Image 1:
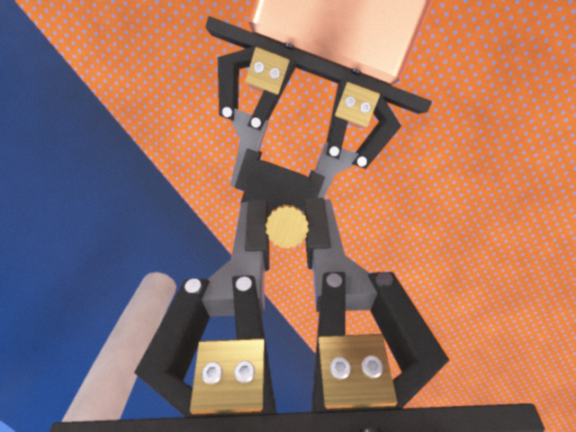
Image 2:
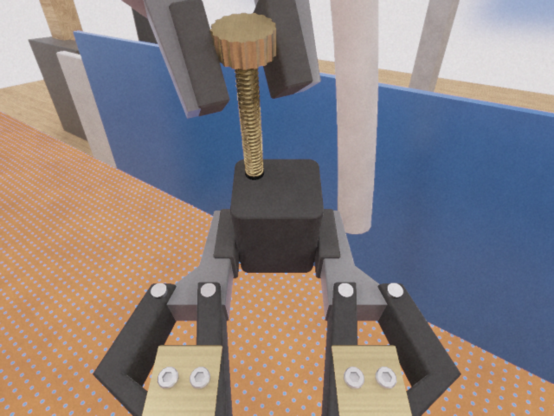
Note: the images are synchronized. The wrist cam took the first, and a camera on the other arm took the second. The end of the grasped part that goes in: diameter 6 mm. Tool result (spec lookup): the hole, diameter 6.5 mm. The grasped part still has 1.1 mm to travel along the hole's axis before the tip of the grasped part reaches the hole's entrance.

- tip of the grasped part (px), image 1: [286, 210]
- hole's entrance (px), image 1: [286, 210]
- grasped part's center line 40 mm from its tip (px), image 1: [286, 225]
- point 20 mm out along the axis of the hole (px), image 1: [286, 216]
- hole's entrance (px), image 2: [254, 173]
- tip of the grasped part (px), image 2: [254, 170]
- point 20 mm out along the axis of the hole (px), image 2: [250, 123]
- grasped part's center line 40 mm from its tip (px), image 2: [244, 49]
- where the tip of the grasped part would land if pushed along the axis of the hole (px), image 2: [254, 173]
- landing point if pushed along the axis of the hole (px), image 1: [286, 210]
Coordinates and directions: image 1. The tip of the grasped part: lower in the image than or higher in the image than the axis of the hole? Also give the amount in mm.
0 mm
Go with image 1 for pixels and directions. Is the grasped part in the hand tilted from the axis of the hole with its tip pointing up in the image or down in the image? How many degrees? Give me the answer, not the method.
0°
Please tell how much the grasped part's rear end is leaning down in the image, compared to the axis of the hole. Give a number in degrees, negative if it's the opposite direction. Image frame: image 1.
0
